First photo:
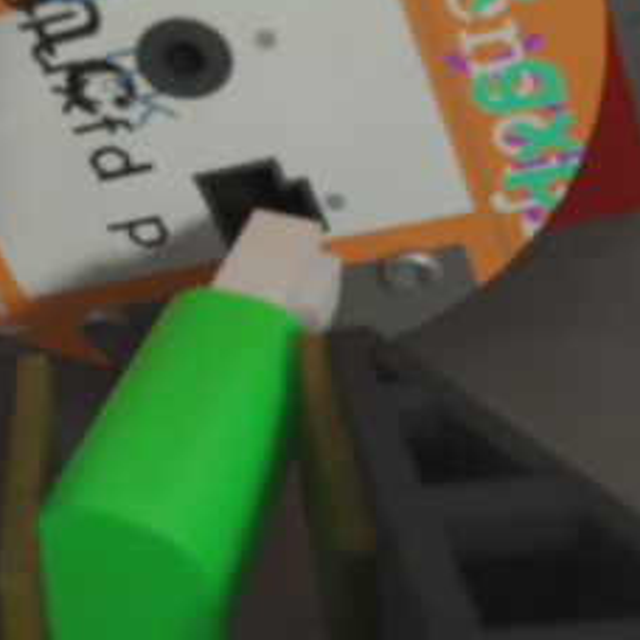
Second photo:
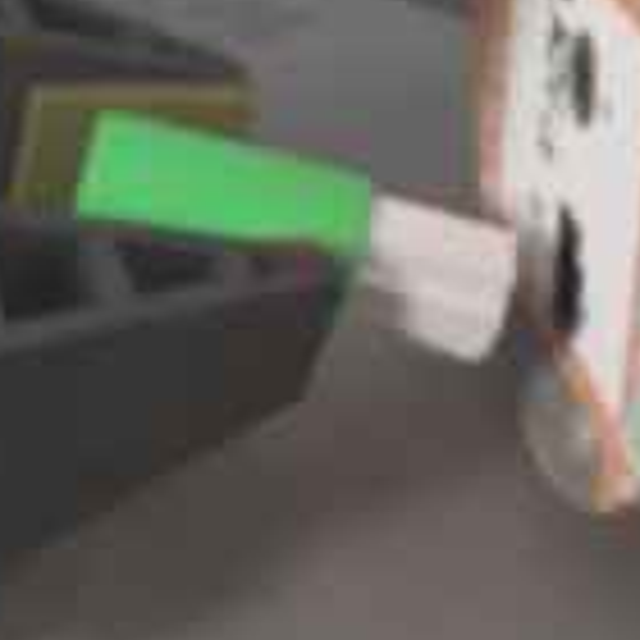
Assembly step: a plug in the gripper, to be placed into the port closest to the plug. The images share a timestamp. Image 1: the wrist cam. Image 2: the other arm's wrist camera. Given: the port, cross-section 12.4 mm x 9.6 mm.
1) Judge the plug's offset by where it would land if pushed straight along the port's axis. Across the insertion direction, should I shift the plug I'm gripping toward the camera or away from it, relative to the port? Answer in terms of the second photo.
I should shift it away from the camera.
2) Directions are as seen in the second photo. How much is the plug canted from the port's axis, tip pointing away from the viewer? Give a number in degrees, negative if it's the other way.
-2
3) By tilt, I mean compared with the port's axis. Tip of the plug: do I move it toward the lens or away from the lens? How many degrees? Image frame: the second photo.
Away from the lens, 2°
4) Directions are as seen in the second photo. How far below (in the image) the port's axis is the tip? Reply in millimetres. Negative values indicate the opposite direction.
+1.9
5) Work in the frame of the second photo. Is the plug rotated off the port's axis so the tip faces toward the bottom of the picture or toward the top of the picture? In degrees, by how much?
Down, 16°
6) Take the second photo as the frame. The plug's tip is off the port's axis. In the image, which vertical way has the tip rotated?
Down
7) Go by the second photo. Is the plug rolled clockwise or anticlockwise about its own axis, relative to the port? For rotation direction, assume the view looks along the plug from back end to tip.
Clockwise
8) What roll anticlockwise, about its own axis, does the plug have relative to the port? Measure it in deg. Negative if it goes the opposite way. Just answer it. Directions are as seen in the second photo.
-20
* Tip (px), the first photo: (286, 265)
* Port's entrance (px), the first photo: (256, 216)
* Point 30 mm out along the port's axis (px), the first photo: (228, 458)
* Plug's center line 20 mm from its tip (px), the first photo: (221, 393)
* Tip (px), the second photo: (498, 298)
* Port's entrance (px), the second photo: (565, 277)
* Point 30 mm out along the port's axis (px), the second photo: (268, 283)
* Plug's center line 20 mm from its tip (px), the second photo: (302, 245)
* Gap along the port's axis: 7.7 mm
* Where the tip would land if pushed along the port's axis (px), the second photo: (573, 296)
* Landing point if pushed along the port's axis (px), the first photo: (290, 212)
